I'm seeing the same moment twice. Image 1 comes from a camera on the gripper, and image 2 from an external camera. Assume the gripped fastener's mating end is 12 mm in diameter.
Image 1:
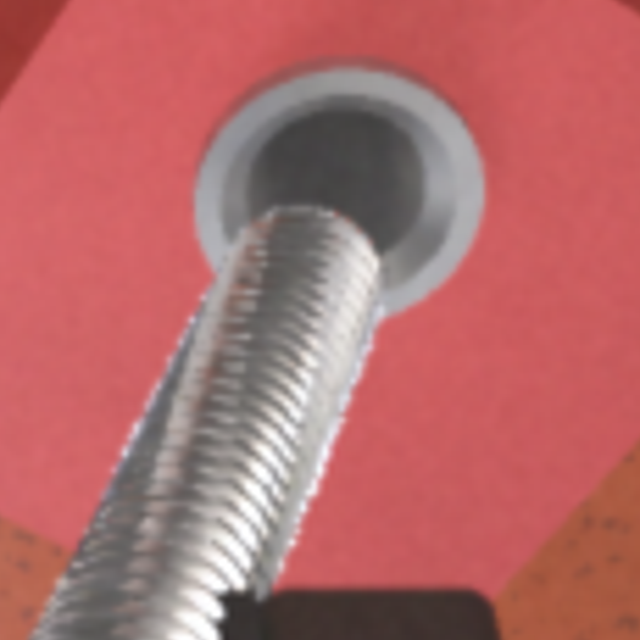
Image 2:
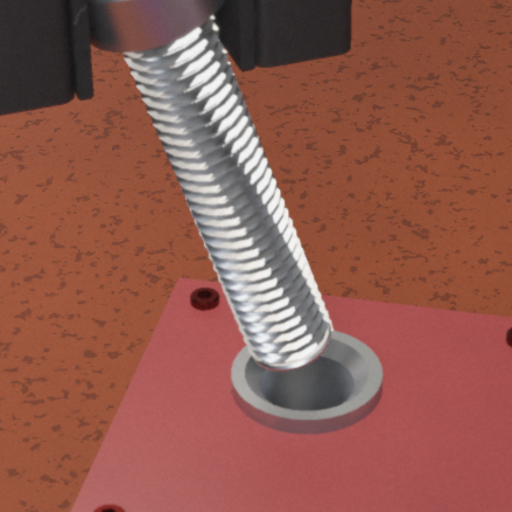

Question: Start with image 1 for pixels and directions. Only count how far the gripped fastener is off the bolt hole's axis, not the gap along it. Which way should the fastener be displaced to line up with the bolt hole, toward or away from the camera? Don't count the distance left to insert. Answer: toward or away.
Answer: toward

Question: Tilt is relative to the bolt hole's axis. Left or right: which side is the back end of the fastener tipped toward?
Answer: Left

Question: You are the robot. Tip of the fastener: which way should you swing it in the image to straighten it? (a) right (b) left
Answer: b

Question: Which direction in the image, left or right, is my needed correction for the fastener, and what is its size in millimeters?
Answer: Right, 3 mm

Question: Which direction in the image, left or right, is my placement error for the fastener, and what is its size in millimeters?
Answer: Left, 3 mm
